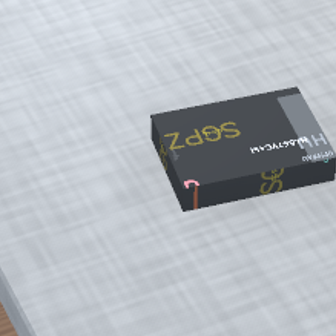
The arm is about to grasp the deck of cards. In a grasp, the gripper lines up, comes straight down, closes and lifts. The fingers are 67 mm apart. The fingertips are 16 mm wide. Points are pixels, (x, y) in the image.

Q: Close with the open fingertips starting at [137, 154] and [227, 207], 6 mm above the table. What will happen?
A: It slips out as the fingers close.
